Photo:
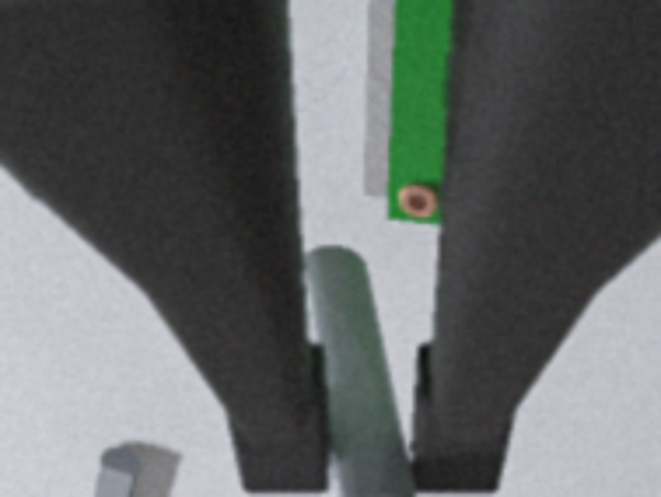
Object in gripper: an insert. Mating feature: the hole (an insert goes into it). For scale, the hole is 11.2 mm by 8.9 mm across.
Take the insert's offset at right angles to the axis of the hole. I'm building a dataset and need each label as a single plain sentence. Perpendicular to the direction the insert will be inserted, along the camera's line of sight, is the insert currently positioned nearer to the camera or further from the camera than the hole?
It is positioned further from the camera.
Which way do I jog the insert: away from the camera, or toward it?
toward
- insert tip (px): [328, 277]
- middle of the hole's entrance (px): [466, 82]
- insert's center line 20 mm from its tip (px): [346, 377]
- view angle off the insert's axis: 38 degrees
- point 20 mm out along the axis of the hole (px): [453, 143]
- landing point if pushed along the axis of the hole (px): [377, 126]
